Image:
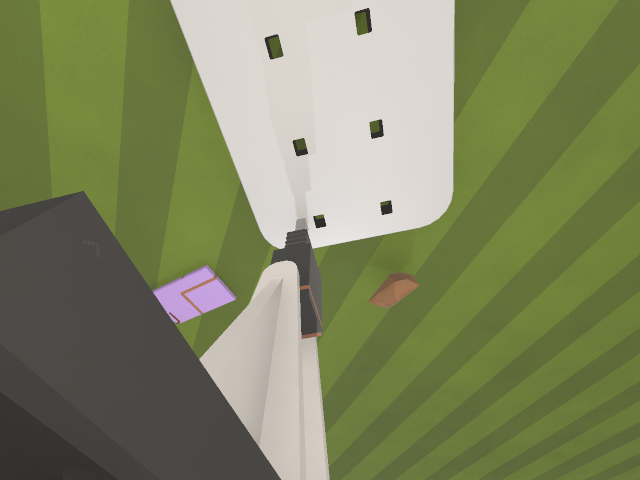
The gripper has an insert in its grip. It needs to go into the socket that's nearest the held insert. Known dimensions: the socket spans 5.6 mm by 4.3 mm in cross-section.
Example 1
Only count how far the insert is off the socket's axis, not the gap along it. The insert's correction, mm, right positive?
7 mm

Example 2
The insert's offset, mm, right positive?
-7 mm

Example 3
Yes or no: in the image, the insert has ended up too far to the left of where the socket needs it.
Yes

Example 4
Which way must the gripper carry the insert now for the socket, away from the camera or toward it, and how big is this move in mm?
Toward the camera, 1 mm.

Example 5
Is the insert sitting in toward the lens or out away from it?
out
